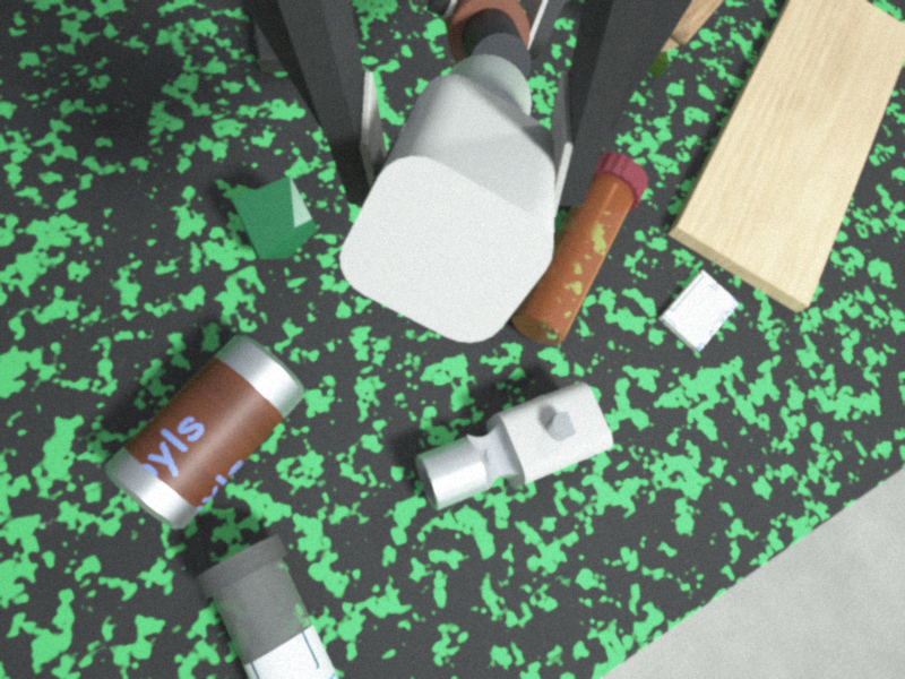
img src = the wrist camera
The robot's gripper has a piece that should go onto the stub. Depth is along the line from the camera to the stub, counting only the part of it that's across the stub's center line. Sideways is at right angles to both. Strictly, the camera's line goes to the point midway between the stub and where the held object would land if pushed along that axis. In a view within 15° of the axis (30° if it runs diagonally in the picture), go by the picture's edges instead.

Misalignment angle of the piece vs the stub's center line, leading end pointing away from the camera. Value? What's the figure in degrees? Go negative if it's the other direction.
5
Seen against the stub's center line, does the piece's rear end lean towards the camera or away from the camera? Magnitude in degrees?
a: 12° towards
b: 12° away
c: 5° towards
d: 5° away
c
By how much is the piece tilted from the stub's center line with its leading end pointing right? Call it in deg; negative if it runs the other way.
10
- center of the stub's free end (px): (500, 66)
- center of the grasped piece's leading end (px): (484, 102)
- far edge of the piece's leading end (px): (498, 144)
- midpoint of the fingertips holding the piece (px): (465, 185)
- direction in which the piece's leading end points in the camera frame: [0.12, -0.61, 0.79]
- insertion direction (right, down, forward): [-0.07, -0.62, 0.78]
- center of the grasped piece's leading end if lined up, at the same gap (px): (513, 100)
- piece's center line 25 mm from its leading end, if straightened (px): (497, 145)
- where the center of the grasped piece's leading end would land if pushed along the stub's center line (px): (475, 67)
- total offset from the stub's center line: 6.7 mm
